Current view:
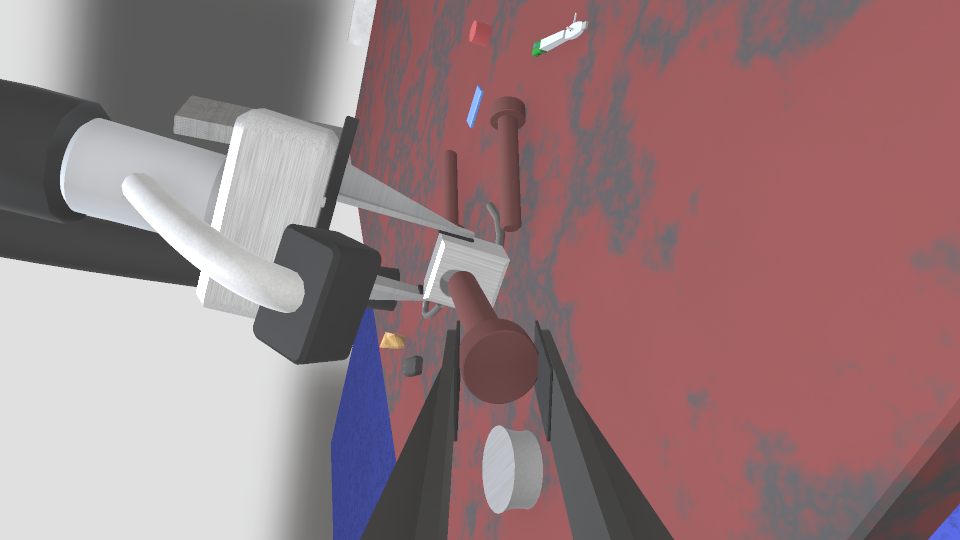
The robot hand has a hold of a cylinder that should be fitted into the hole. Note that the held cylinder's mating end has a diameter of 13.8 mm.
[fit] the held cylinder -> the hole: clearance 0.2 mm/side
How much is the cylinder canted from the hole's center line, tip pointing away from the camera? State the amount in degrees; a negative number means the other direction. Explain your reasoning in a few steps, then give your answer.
Tip at [461, 283]
50 mm back along its center line: [479, 319]
If it were straight, that would be at [468, 319]
The difference has a component of 2.0 px farther from the camera
At about 2.44 px/mm, that's 2.0 / 2.44 = 0.8 mm
Its tail end leans asin(0.8 / 50) = 1° that way, so its tip points closer to the camera
=> -1

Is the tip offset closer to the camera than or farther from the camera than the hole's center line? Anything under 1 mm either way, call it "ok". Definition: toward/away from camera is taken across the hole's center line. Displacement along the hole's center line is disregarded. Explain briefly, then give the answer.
Tip at [461, 283], hole at [454, 283]
Gap along the axis ≈ 11.9 mm
Pushed straight in, it lands at [460, 277]
Its miss has a component of 5.7 px closer to the camera
Scale that way ≈ 1.96 px/mm
Offset = 5.7 / 1.96 = 2.9 mm
=> closer

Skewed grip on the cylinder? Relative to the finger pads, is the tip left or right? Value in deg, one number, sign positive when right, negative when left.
-9

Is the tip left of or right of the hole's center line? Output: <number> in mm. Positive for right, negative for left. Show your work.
Tip at [461, 283], hole at [454, 283]
Gap along the axis ≈ 11.9 mm
Pushed straight in, it lands at [460, 277]
Its miss has a component of 7.5 px right
Scale that way ≈ 2.04 px/mm
Offset = 7.5 / 2.04 = 3.7 mm
=> 3.7
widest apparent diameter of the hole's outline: 29 px
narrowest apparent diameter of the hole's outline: 27 px
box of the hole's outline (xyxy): [439, 270, 468, 297]
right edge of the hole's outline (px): [468, 281]
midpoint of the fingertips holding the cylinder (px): [497, 351]
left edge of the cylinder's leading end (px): [451, 285]
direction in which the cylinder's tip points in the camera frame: [-0.16, -0.26, 0.95]
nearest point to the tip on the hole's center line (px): [455, 290]
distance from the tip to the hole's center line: 4.7 mm
